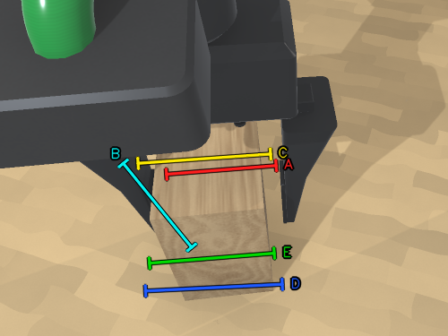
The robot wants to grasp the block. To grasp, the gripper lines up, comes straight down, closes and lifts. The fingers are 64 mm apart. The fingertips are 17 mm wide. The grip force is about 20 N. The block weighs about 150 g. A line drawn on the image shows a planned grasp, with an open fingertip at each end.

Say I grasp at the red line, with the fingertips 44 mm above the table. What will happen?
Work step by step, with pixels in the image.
Open fingertips: (166, 174) and (276, 165)
Way in: clear.
The fingers overlap it by 37 mm from their tips.
Width at the pads: 50 mm
Once gripped, the pads press on it head-on.
Weight: about 150 g
Center of mass: (219, 213), 28 mm horizontally from the middle of where it's gripped
The pads can hold that.
Answer: It's held firmly, and lifts cleanly.
